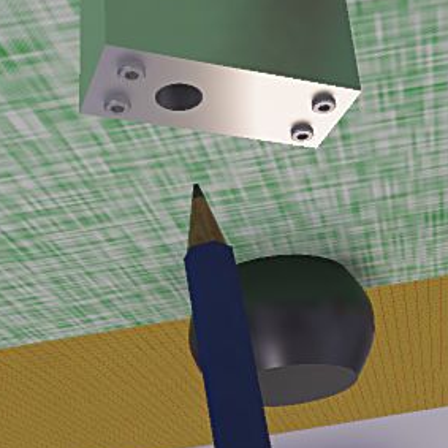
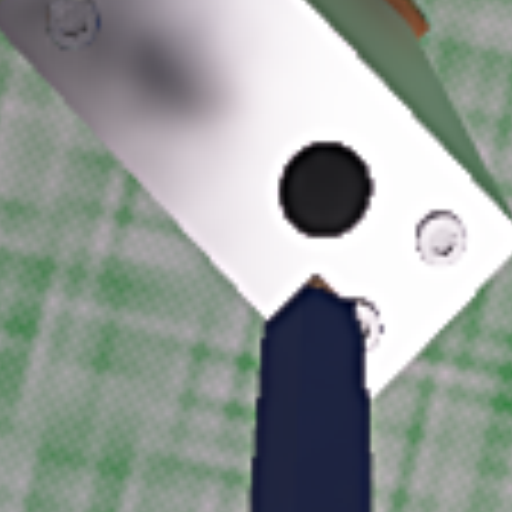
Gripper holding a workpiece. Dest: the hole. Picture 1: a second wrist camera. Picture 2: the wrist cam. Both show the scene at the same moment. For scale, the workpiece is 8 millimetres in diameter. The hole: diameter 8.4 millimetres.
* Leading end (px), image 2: [316, 277]
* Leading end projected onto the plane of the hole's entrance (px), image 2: [295, 200]
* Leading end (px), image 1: [195, 184]
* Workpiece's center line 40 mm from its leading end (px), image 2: [312, 495]
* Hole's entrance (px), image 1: [179, 97]
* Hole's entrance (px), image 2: [325, 189]
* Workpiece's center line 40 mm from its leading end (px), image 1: [237, 414]
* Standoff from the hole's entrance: 19 mm
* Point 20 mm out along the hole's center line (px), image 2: [351, 269]
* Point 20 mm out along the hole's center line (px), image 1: [184, 195]
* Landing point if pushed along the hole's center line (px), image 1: [189, 90]

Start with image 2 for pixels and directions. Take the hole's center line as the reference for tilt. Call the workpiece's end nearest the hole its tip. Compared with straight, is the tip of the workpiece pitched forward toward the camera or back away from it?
The tip is pitched back away from the camera.

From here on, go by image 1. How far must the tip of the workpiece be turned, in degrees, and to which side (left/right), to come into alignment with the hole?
5 degrees, right

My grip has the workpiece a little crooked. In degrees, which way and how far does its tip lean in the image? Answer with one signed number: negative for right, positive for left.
5°
